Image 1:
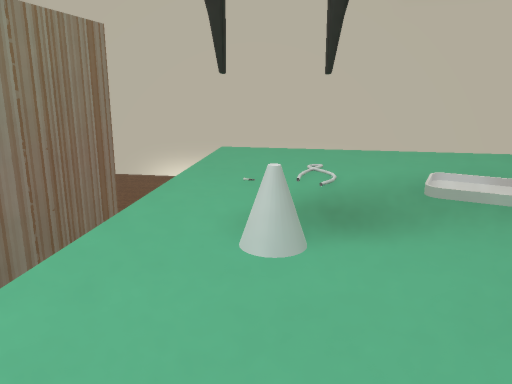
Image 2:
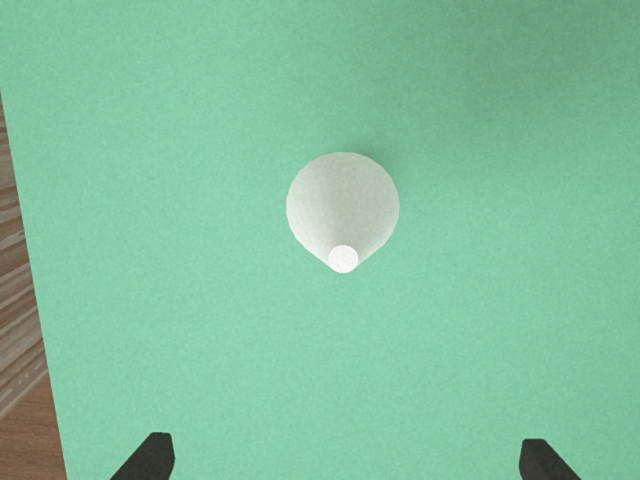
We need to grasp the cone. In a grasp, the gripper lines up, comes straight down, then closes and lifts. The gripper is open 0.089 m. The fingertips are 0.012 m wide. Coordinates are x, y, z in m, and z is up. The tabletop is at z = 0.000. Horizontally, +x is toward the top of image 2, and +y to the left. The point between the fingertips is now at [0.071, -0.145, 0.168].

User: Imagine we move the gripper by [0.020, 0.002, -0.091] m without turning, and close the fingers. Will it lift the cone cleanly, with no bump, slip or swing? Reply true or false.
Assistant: true

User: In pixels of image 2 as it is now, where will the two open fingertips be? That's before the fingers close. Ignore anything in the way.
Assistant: [239, 252] and [440, 251]

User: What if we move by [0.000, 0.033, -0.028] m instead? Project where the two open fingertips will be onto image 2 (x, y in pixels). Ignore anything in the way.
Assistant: [105, 375] and [377, 378]
